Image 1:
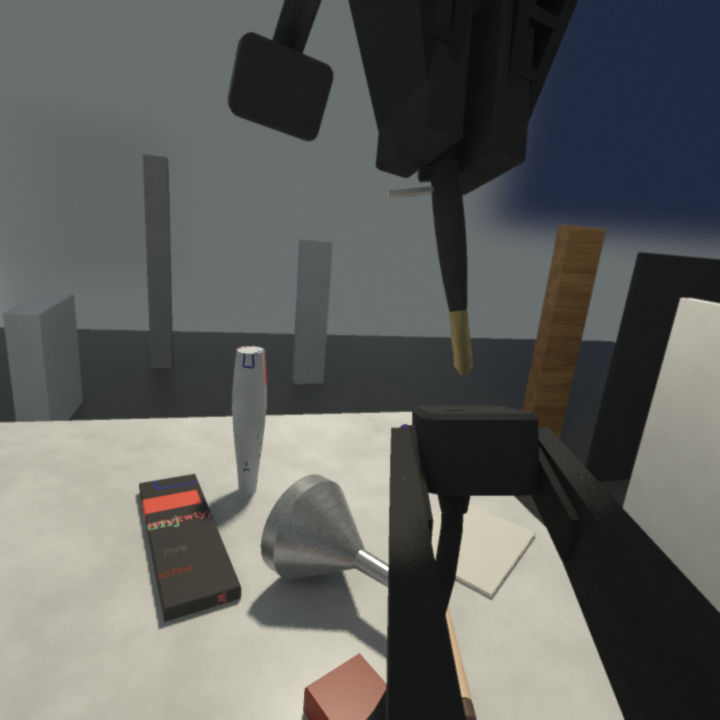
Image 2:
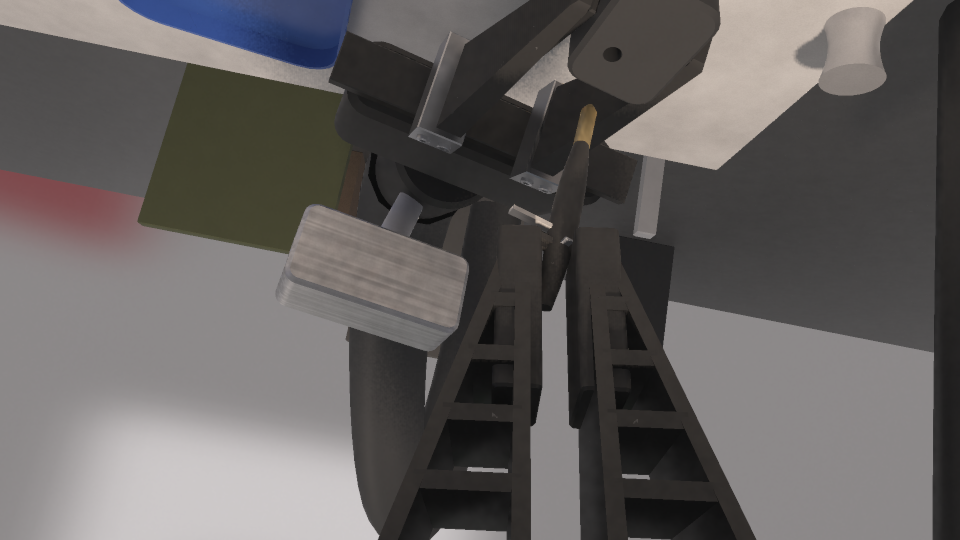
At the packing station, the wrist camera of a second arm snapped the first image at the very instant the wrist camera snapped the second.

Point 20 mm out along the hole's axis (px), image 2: (609, 117)

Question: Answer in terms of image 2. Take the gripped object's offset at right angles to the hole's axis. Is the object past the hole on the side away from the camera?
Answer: Yes

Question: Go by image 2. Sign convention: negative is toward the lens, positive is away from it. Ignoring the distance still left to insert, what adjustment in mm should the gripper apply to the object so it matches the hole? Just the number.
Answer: -8.4
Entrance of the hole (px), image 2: (612, 54)
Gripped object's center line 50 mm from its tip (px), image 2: (550, 284)
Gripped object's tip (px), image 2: (590, 106)
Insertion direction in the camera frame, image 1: [0.00, 1.00, -0.03]
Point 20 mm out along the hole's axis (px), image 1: (452, 320)
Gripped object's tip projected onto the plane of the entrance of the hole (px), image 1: (464, 413)
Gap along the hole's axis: 7.8 mm
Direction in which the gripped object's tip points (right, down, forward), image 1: [0.10, 1.00, 0.00]
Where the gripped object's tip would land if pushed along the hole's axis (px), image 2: (591, 83)
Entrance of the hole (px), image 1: (453, 410)
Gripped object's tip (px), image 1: (464, 374)

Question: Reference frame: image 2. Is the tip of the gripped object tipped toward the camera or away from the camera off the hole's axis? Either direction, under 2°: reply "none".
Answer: none

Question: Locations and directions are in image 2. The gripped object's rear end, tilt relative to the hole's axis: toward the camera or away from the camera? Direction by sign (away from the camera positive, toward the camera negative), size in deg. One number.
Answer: -1.1
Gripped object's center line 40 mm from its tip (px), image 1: (445, 176)

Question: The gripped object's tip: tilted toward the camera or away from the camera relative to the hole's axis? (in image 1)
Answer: Away

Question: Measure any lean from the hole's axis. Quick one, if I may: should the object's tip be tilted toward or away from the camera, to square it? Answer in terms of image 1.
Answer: Toward

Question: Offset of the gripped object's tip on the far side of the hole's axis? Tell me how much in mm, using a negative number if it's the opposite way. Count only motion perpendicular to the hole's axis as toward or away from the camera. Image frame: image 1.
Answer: -9.2

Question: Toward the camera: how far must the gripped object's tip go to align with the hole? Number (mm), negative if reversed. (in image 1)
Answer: -9.2
